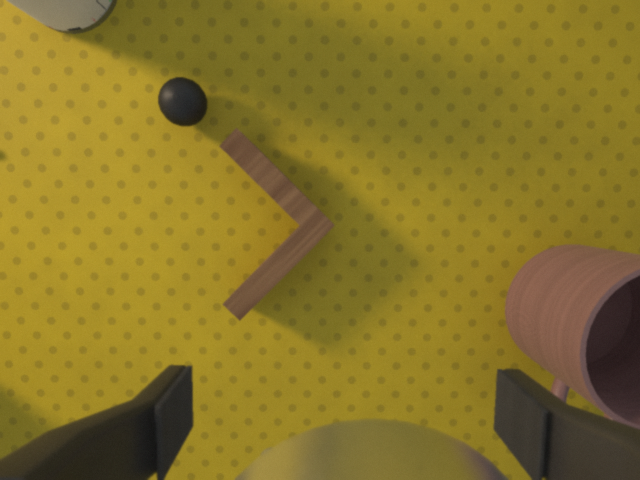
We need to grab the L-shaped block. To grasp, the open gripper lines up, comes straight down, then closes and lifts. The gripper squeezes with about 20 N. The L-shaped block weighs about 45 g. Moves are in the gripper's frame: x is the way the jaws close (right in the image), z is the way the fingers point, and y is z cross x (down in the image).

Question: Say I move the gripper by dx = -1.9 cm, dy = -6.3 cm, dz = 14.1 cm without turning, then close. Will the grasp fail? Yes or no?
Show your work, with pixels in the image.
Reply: Open fingertips: (228, 204) and (379, 206)
Their height above the table: 0.8 cm
Way in: clear.
The fingers overlap it by 2.4 cm from their tips.
Width at the pads: 4.0 cm
Once gripped, the pads press on it head-on.
Weight: about 45 g
Center of mass: (276, 225), 2.0 cm horizontally from the middle of where it's gripped
The pads can hold that.
Answer: No
